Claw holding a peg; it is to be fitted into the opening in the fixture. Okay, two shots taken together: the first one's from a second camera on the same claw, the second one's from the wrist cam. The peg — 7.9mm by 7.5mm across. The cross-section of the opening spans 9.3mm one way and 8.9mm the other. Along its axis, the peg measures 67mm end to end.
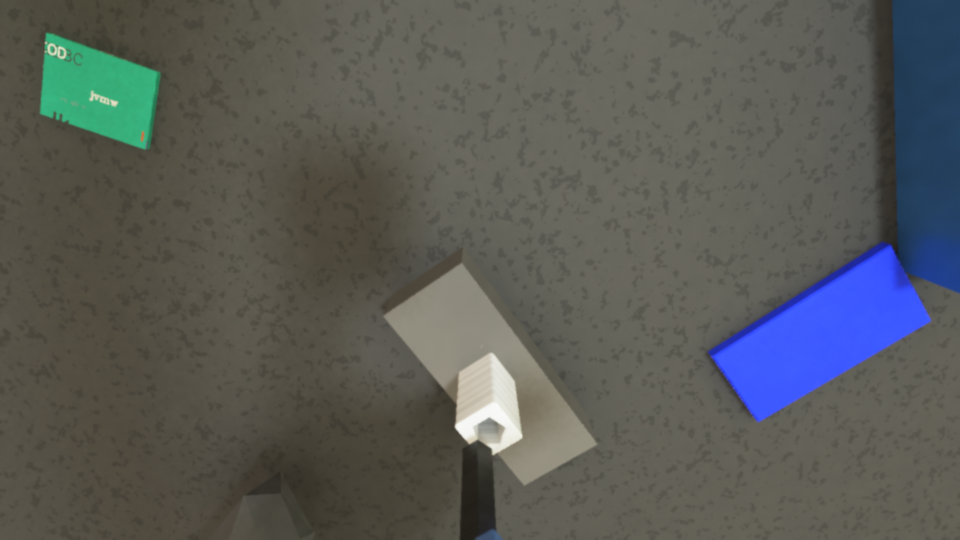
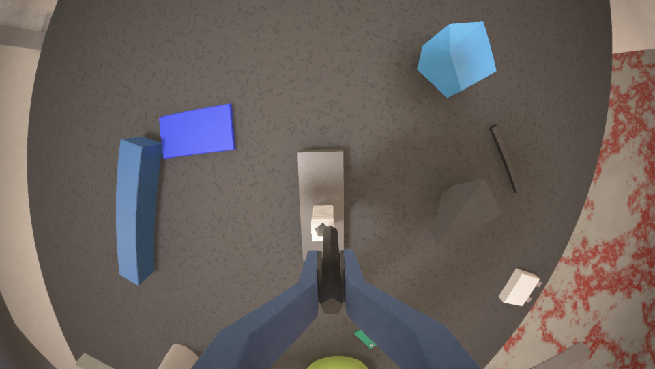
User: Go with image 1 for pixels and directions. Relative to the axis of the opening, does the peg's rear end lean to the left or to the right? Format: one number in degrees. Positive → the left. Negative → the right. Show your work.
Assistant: Tip at [477, 452]
20 mm back along its center line: [477, 509]
If it were straight, that would be at [477, 509]
The difference has a component of 0.4 px to the right
At about 4.31 px/mm, that's 0.4 / 4.31 = 0.1 mm
Its rear end leans asin(0.1 / 20) = 0° that way
Answer: 0
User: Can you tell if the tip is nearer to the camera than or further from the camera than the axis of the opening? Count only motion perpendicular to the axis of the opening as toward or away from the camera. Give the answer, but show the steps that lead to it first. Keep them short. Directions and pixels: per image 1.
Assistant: Image 1: tip at [477, 452], opening at [488, 432]
Image 2: tip at [330, 231], opening at [322, 230]
Let g be the gap along the axis, d the offset away from image 1's camera, and s the offset to the right in image 1
s ≈ -3.2 mm
In image 1 it looks 4.9 mm out along the axis: 0.6 g + 0.8 d + 0.02 s = 4.9
In image 2 it looks 0.3 mm out along the axis: 0.39 g - 0.79 d - 0.46 s = 0.3
Solving: g = 3.8 mm, d = 3.4 mm
Answer: Further
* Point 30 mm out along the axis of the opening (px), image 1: [492, 519]
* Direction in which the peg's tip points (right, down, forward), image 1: [-0.01, -0.32, 0.95]
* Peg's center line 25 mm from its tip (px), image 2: [330, 251]
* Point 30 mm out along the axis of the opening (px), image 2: [321, 255]
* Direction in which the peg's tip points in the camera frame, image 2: [0.01, -0.22, 0.97]
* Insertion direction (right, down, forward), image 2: [0.00, -0.22, 0.97]
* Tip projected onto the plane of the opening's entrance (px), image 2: [330, 229]
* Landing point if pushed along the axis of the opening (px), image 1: [477, 443]
